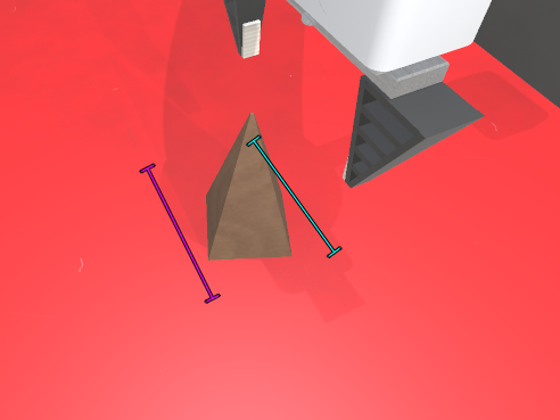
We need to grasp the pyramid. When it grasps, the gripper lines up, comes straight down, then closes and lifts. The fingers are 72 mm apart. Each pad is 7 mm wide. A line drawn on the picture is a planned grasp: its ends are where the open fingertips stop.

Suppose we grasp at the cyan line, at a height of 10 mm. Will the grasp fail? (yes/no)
yes
